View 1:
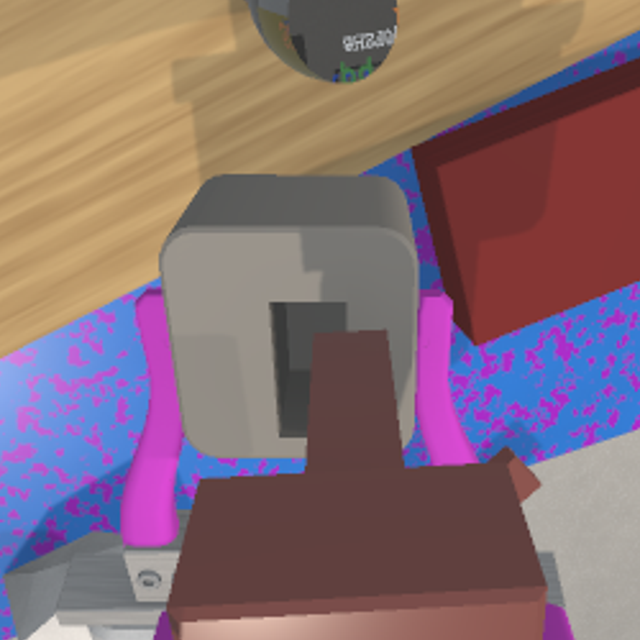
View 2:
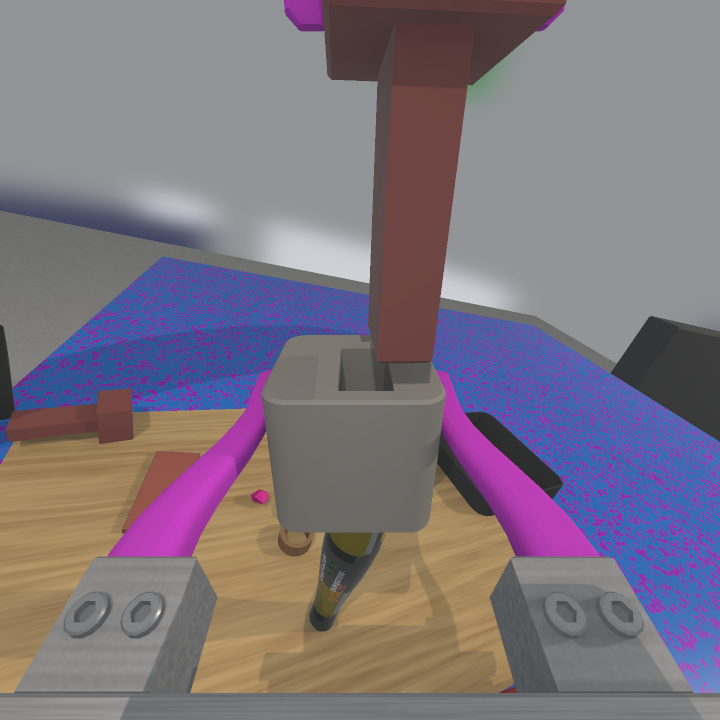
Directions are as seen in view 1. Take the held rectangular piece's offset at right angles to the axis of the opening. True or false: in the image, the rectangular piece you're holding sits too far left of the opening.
False
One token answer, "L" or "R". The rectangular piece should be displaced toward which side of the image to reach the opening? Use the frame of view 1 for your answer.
L
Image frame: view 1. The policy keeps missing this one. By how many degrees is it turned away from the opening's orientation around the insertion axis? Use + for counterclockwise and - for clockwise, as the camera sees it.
3°
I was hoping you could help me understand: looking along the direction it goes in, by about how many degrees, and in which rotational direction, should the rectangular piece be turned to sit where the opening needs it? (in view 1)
3° clockwise
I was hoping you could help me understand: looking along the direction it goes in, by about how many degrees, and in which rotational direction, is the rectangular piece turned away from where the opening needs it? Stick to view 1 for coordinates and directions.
3° counterclockwise
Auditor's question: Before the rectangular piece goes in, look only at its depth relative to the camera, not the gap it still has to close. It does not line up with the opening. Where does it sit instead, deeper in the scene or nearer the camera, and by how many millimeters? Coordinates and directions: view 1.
Deeper in the scene, 0.9 mm
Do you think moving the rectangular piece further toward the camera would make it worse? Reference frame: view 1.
No
